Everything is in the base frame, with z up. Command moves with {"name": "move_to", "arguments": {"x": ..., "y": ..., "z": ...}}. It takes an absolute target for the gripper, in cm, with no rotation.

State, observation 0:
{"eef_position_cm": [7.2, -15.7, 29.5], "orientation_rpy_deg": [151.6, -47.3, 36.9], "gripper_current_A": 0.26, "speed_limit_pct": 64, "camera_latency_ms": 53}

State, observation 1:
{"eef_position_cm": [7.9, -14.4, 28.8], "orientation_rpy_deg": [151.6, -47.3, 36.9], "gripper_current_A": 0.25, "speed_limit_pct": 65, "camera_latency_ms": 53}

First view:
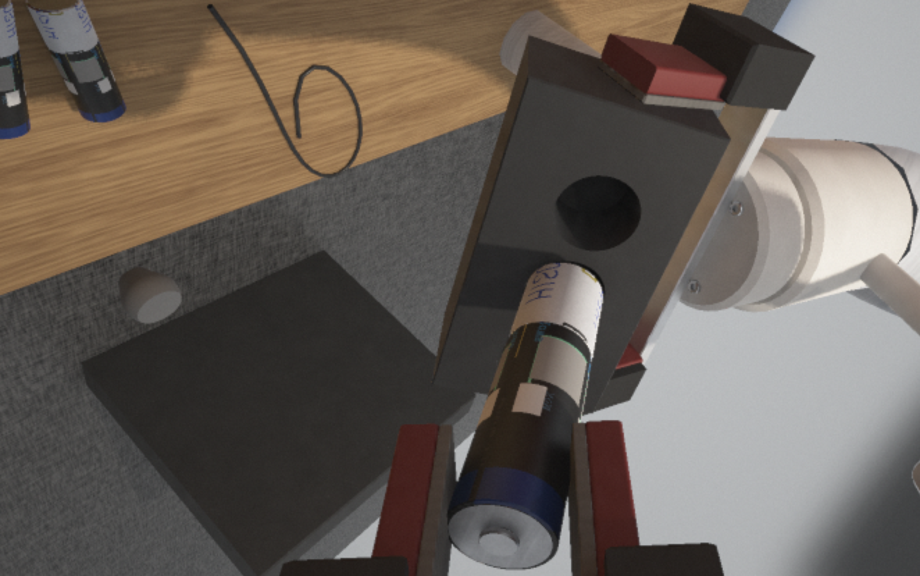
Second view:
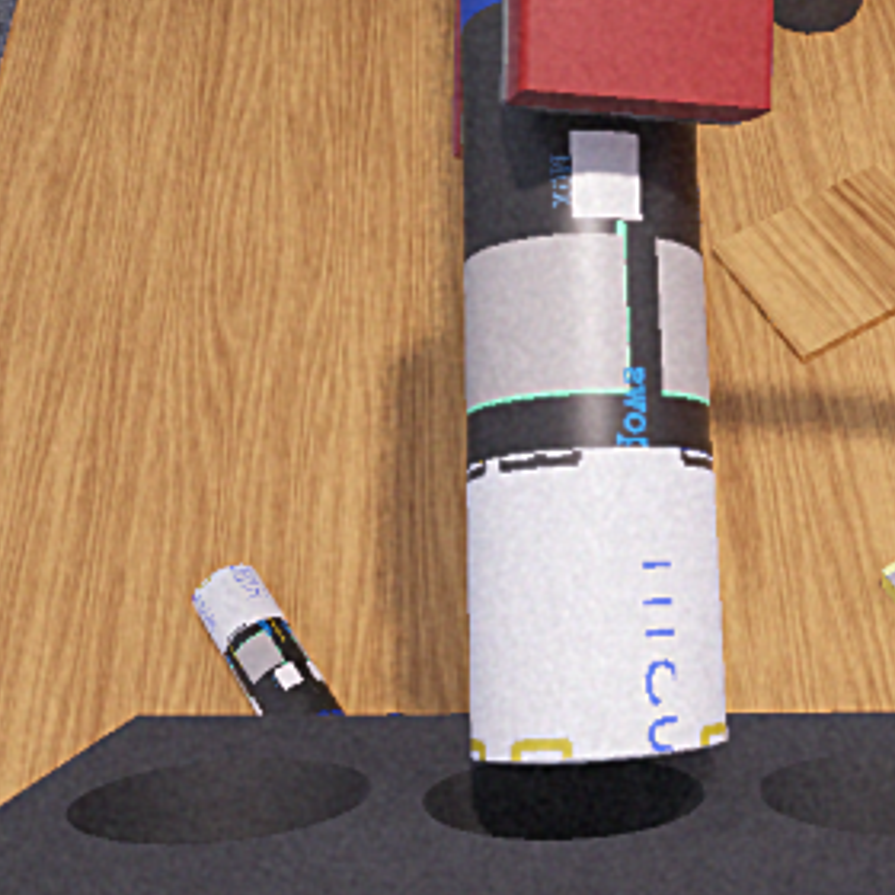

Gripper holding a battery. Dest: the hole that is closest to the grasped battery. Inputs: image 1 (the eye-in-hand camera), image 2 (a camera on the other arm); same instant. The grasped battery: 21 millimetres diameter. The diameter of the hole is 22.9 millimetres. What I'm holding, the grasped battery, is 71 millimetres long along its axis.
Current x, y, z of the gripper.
[7.9, -14.4, 28.8]
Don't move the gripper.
{"name": "move_to", "arguments": {"x": 7.9, "y": -14.4, "z": 28.8}}
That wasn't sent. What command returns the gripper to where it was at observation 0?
{"name": "move_to", "arguments": {"x": 7.2, "y": -15.7, "z": 29.5}}
